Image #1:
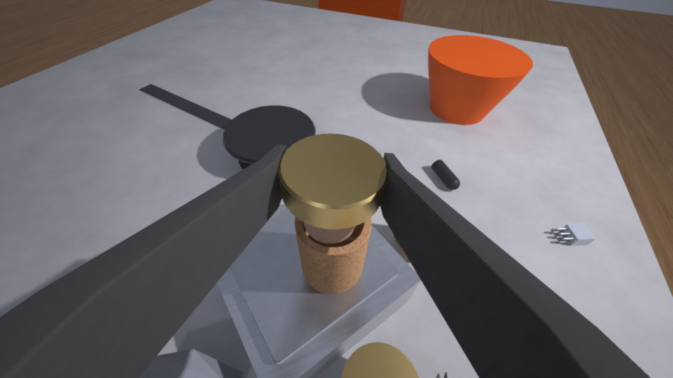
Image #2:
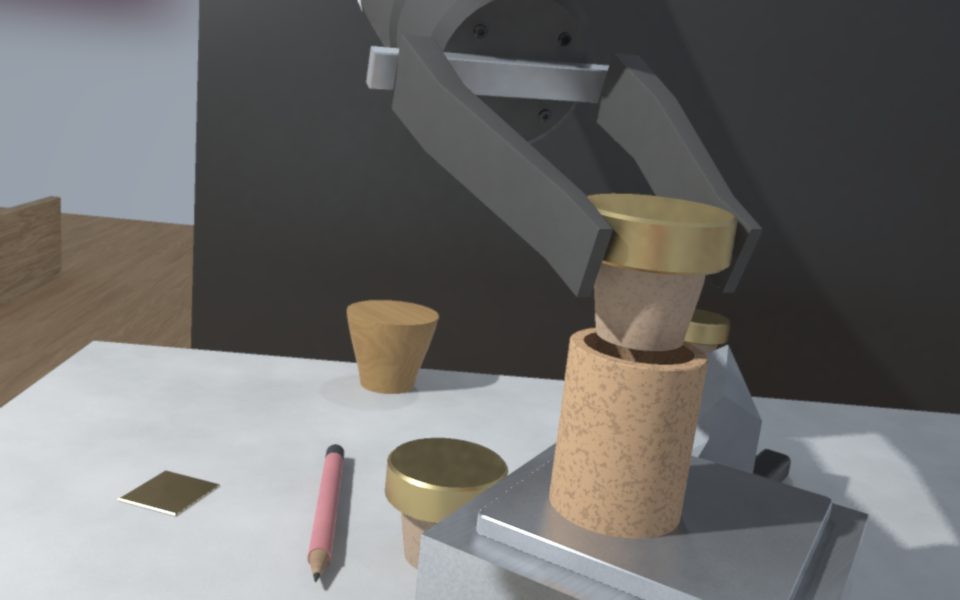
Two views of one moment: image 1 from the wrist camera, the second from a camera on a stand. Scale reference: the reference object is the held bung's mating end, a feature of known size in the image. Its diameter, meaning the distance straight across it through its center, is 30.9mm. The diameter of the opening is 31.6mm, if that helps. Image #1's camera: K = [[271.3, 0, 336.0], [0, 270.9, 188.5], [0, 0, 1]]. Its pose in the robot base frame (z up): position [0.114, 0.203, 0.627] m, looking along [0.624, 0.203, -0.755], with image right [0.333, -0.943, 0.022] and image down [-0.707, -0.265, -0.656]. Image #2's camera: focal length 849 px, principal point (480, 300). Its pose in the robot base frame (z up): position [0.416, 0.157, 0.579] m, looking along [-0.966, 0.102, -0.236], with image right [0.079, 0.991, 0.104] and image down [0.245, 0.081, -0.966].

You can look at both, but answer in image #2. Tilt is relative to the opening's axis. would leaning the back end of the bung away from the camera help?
yes
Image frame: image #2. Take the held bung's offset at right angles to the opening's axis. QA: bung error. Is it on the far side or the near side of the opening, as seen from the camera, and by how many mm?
Far side, 3.2 mm
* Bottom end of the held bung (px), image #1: (329, 221)
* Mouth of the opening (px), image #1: (333, 219)
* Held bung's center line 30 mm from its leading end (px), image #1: (333, 178)
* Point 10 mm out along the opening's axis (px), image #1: (333, 207)
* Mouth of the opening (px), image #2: (638, 346)
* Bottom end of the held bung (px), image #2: (639, 336)
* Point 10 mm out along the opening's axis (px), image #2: (643, 313)
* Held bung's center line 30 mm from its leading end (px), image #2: (653, 234)
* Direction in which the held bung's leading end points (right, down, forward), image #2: [-0.08, 0.96, 0.28]
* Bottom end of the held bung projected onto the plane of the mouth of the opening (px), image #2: (638, 343)
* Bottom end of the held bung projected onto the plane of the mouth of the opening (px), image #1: (329, 224)
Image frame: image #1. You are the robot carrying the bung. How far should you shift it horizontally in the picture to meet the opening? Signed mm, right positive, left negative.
+1.7 mm
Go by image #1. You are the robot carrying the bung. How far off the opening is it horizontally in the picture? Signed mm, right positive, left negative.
-1.7 mm
